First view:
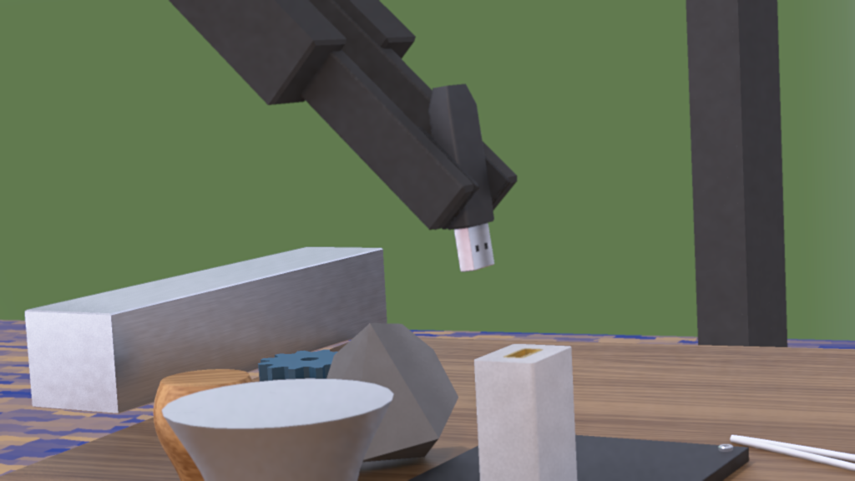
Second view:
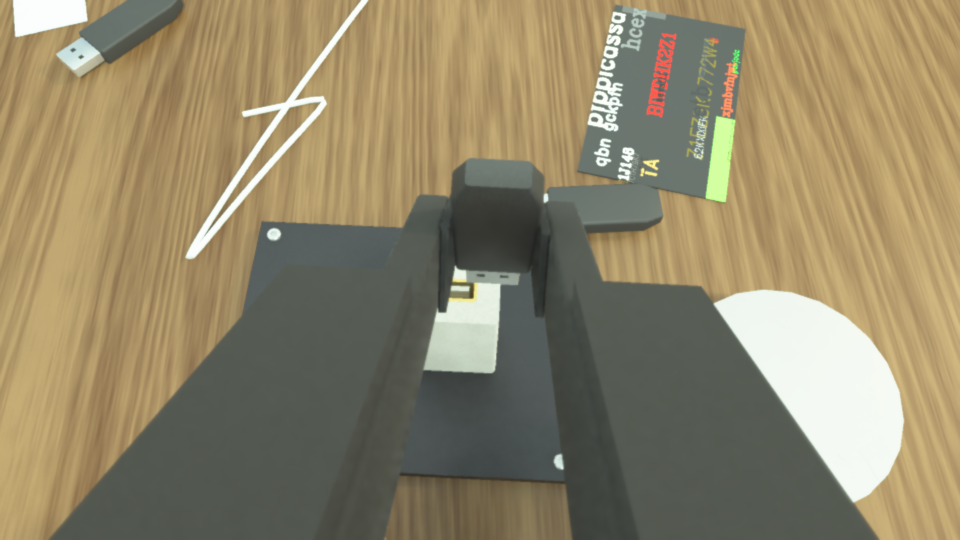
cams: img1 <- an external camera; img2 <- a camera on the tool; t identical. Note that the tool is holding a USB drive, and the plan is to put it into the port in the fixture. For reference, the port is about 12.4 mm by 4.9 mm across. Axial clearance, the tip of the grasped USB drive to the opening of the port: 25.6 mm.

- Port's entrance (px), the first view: [523, 353]
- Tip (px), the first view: [477, 268]
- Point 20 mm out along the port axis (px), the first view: [520, 283]
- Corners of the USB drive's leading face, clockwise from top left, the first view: [460, 272], [480, 266], [494, 264], [474, 270]
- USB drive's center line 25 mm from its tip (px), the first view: [463, 179]
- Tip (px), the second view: [492, 274]
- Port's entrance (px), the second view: [451, 289]
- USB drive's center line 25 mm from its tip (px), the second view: [494, 233]
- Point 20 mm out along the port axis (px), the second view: [448, 255]
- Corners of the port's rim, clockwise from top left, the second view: [428, 280], [474, 282], [473, 299], [427, 297]
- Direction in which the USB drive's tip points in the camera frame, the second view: [-0.01, 0.34, 0.94]
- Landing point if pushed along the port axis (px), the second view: [490, 317]
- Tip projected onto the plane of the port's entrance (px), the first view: [482, 359]

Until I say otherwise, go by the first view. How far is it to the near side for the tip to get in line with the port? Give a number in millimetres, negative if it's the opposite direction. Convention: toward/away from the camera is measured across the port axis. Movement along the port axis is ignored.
-6.2

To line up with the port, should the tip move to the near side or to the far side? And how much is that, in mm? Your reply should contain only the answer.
6.2 mm to the far side

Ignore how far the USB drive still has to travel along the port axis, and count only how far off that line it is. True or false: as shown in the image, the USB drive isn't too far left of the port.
False

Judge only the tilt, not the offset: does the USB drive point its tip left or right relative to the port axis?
Right

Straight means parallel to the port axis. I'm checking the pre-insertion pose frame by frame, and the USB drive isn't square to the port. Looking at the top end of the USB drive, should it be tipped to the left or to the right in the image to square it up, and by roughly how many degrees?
To the right, about 6°

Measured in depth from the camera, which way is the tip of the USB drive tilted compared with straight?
Toward the camera

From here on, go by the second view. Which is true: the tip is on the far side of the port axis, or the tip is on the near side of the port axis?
Near side

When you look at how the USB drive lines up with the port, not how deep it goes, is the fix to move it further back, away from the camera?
Yes

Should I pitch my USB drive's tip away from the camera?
No.

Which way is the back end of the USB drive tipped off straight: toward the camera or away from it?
The back end is tipped toward the camera.

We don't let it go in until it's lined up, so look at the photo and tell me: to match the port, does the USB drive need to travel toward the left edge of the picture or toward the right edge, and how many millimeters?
Toward the left edge, 10.3 mm

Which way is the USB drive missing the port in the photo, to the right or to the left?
It's missing it to the right.
